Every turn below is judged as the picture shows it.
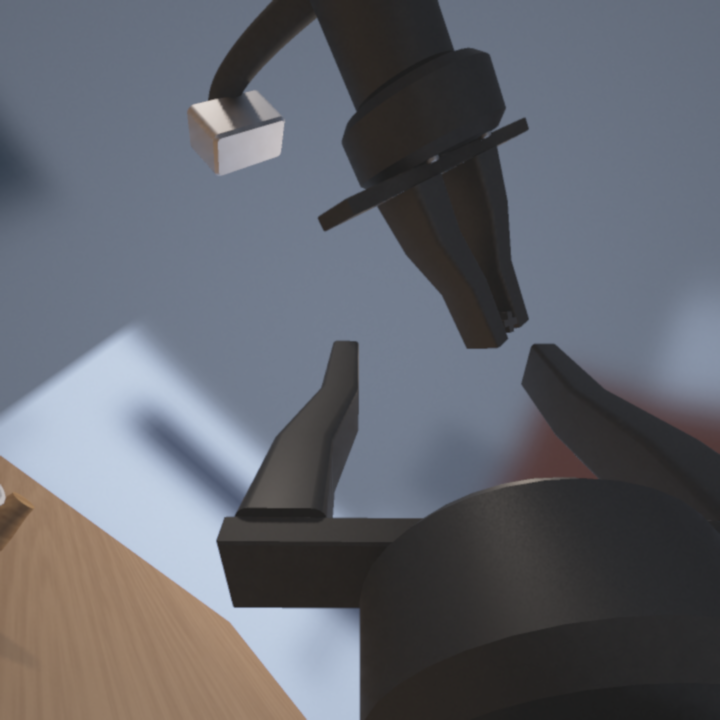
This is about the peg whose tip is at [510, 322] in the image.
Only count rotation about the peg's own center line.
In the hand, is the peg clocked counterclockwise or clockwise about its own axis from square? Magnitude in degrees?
17 deg clockwise
